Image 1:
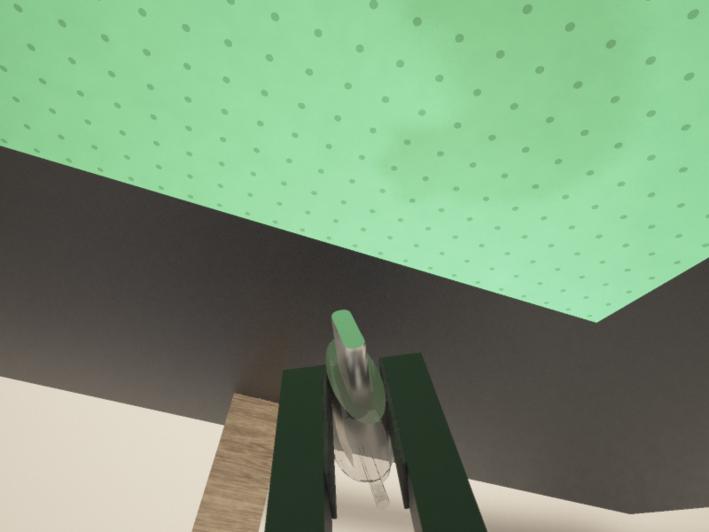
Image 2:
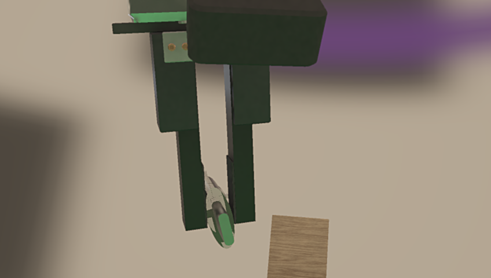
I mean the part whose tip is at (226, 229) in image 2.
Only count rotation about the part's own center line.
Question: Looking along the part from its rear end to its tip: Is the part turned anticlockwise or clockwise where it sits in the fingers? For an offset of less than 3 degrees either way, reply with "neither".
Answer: clockwise
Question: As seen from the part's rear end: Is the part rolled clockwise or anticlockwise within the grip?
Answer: clockwise
